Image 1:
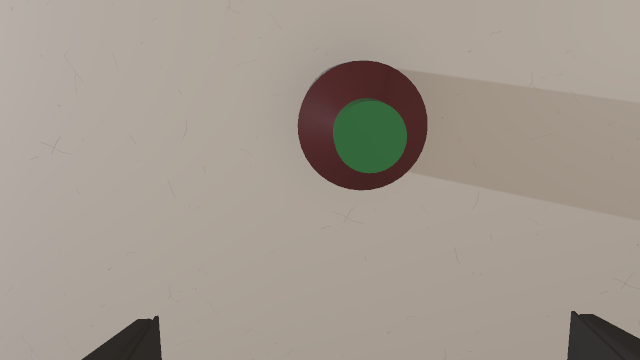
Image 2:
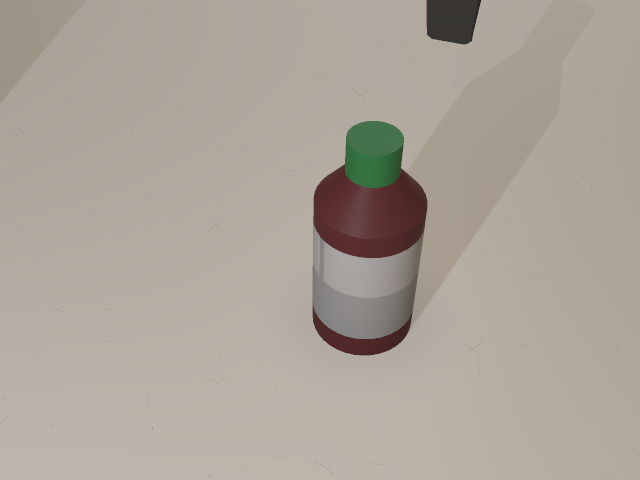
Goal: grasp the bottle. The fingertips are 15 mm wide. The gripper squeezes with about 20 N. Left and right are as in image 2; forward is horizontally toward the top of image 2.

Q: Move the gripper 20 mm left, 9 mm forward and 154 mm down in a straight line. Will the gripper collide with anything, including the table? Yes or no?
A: No
